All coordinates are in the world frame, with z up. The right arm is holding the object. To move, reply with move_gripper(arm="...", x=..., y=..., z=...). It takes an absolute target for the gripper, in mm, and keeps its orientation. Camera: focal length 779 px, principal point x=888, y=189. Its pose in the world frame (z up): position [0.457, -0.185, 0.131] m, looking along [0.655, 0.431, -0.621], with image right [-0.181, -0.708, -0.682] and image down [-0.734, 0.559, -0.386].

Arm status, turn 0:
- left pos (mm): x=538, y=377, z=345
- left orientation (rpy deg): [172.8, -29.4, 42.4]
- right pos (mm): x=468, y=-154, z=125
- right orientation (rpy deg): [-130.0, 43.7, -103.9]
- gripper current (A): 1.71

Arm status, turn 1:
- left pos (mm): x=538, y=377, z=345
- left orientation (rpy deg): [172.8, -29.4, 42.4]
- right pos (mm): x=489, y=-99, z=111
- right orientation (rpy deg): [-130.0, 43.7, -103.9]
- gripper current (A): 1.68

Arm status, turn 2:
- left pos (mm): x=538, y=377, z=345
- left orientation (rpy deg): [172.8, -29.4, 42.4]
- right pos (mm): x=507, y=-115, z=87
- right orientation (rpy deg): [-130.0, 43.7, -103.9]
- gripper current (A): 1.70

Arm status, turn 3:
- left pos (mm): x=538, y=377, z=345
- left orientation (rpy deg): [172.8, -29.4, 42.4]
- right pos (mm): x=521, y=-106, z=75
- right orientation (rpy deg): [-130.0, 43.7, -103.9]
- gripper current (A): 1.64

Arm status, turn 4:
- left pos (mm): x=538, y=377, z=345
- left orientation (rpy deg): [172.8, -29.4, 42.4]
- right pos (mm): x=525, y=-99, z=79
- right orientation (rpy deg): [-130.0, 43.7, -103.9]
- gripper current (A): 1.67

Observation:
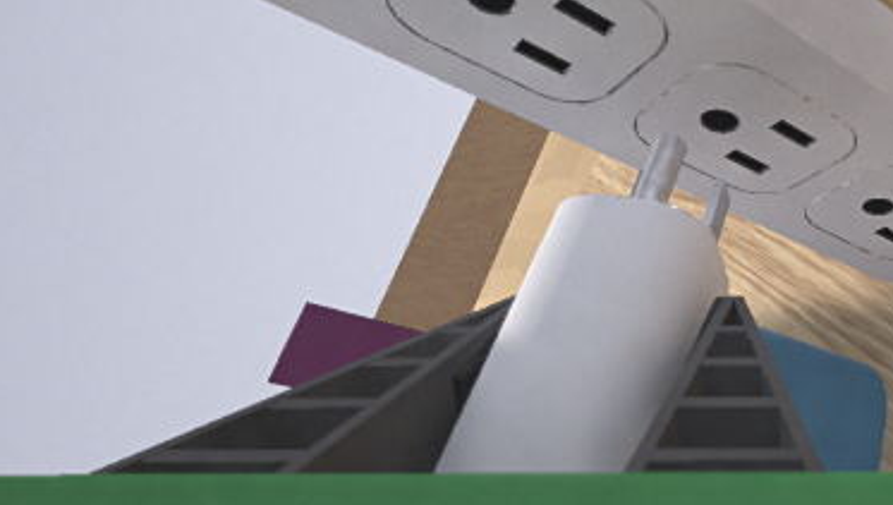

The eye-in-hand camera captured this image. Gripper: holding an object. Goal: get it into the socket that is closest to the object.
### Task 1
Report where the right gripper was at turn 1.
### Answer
x=489, y=-99, z=111
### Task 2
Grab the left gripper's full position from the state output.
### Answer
x=538, y=377, z=345
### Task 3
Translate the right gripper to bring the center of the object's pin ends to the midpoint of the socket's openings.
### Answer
move_gripper(arm="right", x=535, y=-103, z=68)
